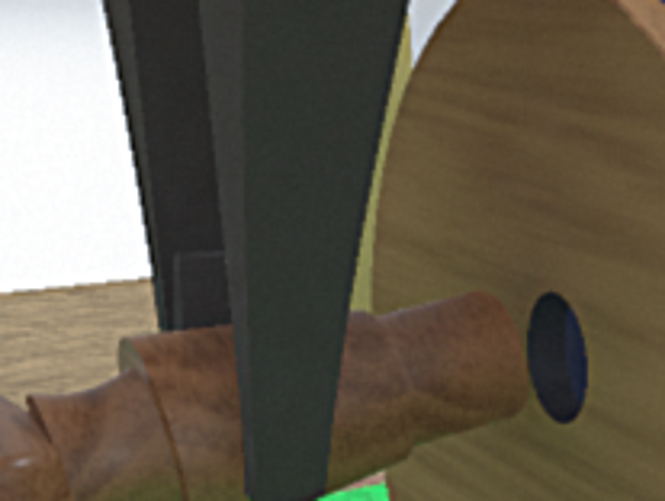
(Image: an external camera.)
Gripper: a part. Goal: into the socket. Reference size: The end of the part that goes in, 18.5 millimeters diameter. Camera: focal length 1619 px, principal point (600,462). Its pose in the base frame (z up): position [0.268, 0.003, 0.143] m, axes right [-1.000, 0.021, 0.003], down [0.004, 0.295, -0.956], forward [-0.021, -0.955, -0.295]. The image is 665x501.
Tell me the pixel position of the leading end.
(499,352)
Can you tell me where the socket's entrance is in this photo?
(556,358)
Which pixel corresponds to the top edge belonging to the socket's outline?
(548,291)
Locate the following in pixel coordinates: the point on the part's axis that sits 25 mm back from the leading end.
(332,399)
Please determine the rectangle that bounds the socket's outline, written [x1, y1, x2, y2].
[527, 291, 587, 424]
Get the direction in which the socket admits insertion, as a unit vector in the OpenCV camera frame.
[0.88, -0.14, 0.46]
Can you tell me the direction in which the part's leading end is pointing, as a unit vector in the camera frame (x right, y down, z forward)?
[0.87, -0.28, 0.41]
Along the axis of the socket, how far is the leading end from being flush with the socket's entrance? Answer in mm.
6 mm
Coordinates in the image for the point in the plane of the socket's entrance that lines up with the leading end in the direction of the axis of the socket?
(540,347)
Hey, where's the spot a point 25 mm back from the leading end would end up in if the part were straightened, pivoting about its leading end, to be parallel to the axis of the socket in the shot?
(329,372)
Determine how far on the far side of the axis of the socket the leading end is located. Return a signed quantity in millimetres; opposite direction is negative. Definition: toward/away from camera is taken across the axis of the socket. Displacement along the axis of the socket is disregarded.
+5
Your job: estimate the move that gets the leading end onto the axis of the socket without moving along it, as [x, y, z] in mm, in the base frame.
[-2.3, 4.4, -0.5]
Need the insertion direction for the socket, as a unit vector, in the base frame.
[-0.89, -0.46, 0.00]
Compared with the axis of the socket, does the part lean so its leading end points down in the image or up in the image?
Up
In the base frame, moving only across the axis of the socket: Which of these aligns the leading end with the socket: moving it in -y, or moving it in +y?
+y
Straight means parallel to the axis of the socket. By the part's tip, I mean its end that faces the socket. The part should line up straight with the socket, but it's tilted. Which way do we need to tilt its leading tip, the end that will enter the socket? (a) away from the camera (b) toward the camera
a
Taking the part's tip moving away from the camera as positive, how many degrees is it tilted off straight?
-2.3°
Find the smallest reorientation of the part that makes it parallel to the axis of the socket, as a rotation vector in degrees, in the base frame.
[4, -8, 0]
